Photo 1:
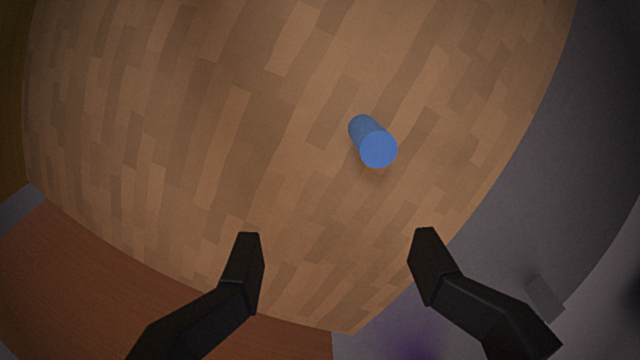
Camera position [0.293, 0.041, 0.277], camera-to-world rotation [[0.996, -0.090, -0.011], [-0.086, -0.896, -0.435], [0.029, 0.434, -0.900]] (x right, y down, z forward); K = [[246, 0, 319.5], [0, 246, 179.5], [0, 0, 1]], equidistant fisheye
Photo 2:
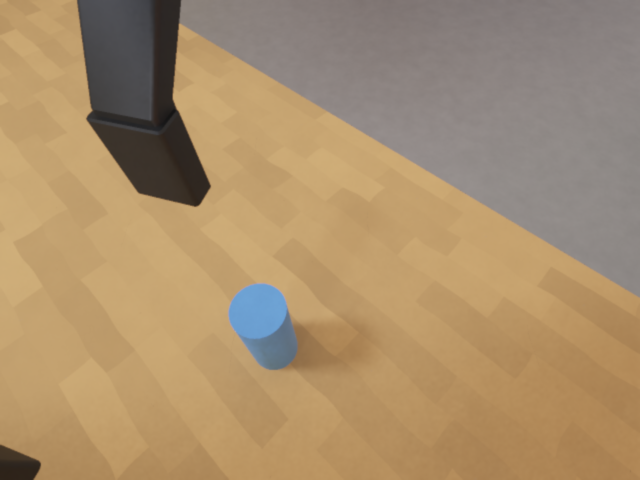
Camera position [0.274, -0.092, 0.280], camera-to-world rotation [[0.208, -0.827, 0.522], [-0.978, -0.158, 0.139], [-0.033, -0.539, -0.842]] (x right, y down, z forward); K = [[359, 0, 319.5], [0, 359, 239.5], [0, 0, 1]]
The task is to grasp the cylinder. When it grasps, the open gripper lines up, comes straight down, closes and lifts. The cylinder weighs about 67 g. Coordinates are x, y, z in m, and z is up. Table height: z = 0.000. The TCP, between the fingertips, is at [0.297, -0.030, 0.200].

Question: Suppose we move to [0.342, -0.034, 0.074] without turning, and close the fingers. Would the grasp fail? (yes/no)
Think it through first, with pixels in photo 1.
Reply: Open fingertips: [339, 150] and [408, 151]
Their height above the table: 0.074 m
Way in: clear.
The fingers overlap it by 0.004 m from their tips.
Width at the pads: 0.034 m
Once gripped, the pads press on it head-on.
Weight: about 67 g
Center of mass: [369, 137], 0.002 m horizontally from the middle of where it's gripped
The pads can hold that.
Answer: no

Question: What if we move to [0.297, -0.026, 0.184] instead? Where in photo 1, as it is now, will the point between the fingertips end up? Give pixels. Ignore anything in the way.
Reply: [335, 221]

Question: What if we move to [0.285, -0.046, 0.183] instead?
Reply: [313, 253]

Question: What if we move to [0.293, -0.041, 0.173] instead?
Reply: [327, 233]

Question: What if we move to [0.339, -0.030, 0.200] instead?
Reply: [432, 237]

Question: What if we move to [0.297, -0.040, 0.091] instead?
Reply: [326, 169]

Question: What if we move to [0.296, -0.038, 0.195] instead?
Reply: [335, 255]

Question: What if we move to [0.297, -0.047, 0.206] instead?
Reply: [341, 285]

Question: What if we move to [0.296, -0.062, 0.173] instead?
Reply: [336, 260]
